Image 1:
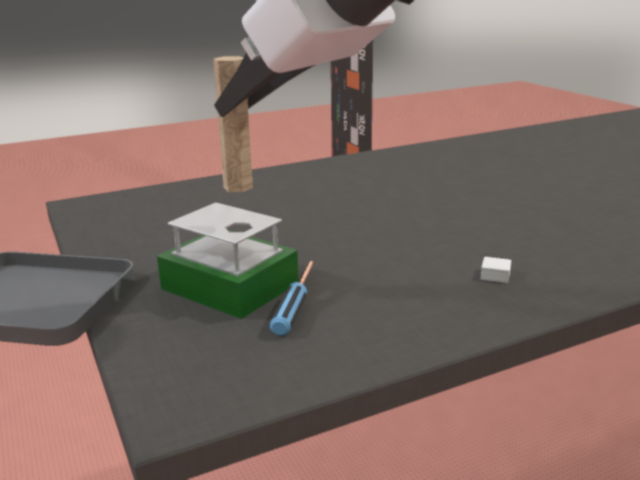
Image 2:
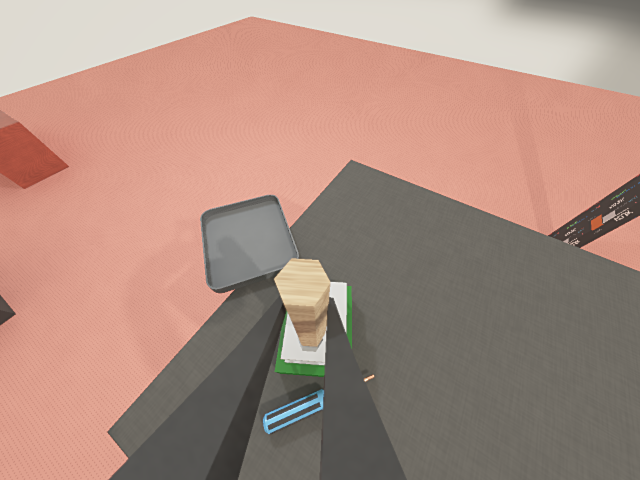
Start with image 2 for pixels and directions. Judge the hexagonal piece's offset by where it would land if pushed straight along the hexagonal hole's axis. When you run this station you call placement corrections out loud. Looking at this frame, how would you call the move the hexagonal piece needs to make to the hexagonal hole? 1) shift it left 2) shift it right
1
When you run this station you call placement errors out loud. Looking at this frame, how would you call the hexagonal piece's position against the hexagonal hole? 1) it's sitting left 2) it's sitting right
2
